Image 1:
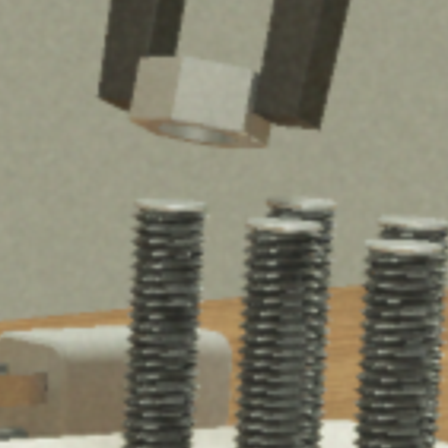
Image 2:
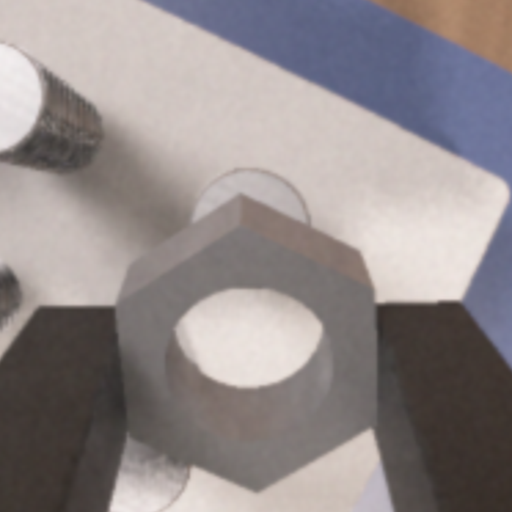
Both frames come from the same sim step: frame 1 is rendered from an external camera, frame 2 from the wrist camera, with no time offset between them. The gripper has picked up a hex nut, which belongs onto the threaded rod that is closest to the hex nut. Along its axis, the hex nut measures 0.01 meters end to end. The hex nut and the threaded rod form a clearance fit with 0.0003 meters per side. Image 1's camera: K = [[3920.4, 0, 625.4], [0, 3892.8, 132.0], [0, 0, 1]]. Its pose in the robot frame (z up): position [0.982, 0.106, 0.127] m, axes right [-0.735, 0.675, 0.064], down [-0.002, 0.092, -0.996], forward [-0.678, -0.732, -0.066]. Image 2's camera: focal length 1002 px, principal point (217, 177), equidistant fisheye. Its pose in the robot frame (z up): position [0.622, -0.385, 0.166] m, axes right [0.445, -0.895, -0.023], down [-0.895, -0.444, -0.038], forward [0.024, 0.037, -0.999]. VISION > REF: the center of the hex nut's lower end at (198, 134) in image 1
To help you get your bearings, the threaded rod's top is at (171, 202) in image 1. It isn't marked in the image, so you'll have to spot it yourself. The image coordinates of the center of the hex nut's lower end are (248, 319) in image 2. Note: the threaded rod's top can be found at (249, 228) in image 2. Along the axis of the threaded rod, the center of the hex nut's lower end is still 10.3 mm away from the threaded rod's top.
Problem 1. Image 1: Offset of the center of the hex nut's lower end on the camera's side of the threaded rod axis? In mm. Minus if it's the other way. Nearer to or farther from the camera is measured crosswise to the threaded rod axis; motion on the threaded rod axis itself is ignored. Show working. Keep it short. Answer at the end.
Leading end at (198, 134), threaded rod at (171, 202)
Gap along the axis ≈ 10.3 mm
Pushed straight on, it lands at (194, 199)
Its miss has a component of 3.8 px away from the camera
Scale that way ≈ 0.58 px/mm
Offset = 3.8 / 0.58 = 6.6 mm
So: -6.6
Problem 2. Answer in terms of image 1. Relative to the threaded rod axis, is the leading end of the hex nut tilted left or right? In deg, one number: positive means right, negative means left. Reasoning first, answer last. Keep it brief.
Leading end at (198, 134)
10 mm back along its center line: (209, 73)
If it were straight, that would be at (201, 71)
The difference has a component of 7.8 px right
At about 6.41 px/mm, that's 7.8 / 6.41 = 1.2 mm
Its back end leans asin(1.2 / 10) = 7° that way, so its leading end points left
So: -7
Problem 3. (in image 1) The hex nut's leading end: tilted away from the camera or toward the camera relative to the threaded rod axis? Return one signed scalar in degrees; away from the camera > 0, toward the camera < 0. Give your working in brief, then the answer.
If it were straight, the hex nut would be seen about 86° from end-on
It's seen about 99° from end-on
Its back end leans 99 - 86 = 13° away from the camera, so its leading end points toward the camera
So: -13
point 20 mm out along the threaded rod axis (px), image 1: (178, 74)
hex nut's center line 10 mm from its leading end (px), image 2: (249, 366)
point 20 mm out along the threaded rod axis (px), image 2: (252, 231)
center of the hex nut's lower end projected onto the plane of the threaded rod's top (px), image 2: (247, 307)
